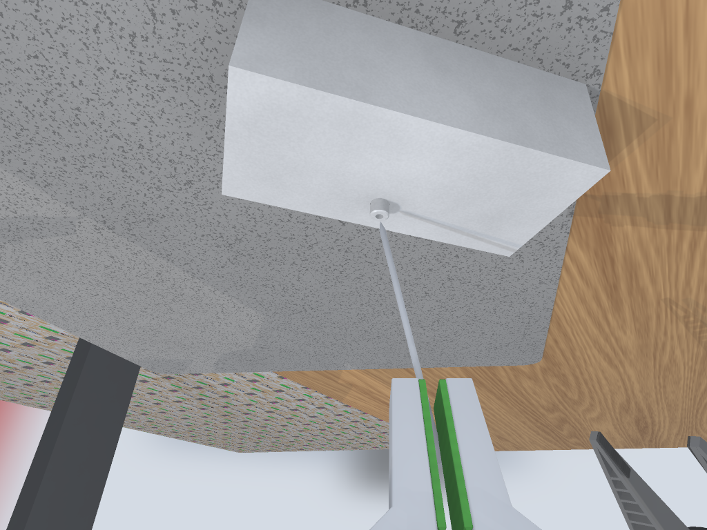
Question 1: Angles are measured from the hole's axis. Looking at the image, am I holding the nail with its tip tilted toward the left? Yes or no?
Yes
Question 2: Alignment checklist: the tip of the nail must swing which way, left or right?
right
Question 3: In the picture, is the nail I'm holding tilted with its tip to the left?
Yes
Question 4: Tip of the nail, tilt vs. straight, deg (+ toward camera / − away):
6.0°
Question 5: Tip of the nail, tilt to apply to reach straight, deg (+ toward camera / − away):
-6.0°
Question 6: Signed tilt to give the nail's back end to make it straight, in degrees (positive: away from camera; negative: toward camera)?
-6.0°
